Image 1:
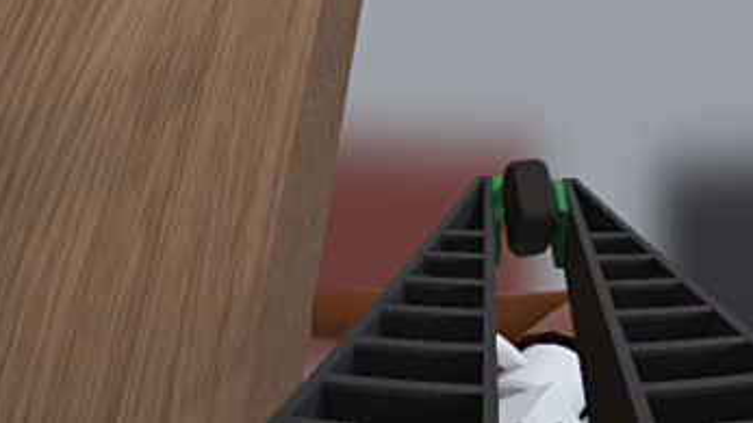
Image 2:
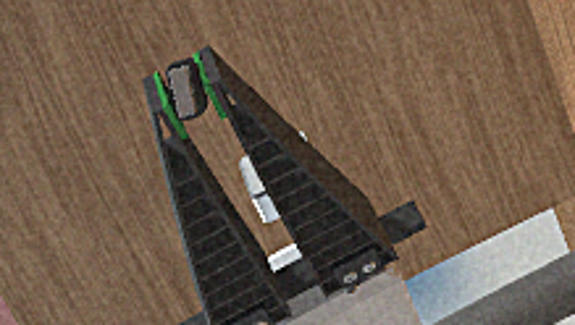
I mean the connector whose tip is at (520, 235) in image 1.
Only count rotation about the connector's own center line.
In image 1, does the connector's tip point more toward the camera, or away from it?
away
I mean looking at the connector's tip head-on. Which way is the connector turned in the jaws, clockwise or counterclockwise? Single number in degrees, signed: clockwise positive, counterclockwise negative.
10
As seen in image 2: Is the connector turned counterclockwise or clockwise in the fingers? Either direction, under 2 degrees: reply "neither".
clockwise
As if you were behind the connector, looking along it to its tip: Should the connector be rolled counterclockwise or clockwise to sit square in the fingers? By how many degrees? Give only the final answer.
clockwise, 10 degrees
